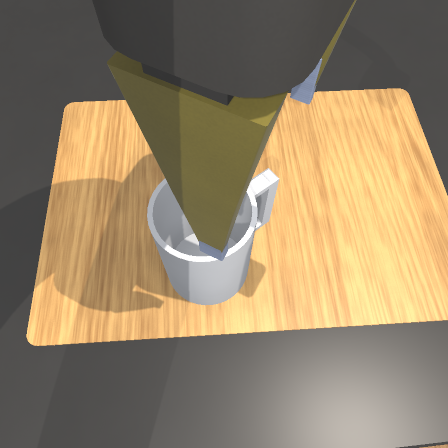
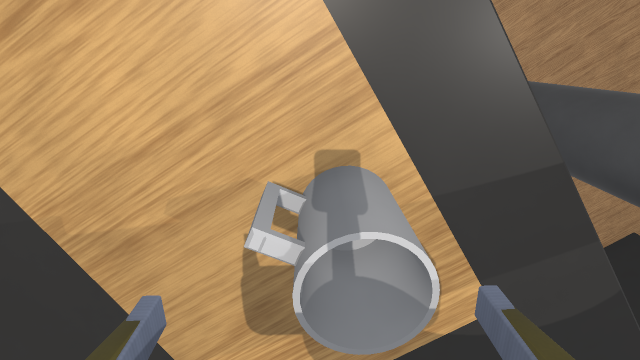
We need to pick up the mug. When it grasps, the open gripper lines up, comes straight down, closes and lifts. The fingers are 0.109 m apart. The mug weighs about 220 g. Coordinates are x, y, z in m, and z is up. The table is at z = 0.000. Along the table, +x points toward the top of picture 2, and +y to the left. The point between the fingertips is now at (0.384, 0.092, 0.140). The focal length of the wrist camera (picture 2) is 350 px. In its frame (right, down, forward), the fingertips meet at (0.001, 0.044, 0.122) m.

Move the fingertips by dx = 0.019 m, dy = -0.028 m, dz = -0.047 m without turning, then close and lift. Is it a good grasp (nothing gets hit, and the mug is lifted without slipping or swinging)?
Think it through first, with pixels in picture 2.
Open fingertips: (260, 204) and (496, 198)
Their height above the table: 0.093 m
Way in: clear.
Between the pads: nothing. They close 0.006 m to the side of it.
Answer: No.

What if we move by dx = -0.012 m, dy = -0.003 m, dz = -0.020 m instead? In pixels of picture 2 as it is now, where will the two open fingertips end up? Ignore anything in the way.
(196, 299) and (457, 291)
